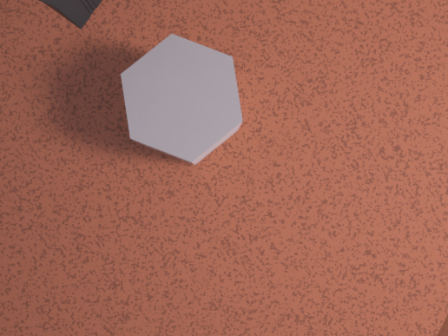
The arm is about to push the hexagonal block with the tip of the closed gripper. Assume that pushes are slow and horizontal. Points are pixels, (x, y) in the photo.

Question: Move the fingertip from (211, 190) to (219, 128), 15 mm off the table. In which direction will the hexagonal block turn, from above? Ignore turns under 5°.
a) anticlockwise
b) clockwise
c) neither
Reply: a
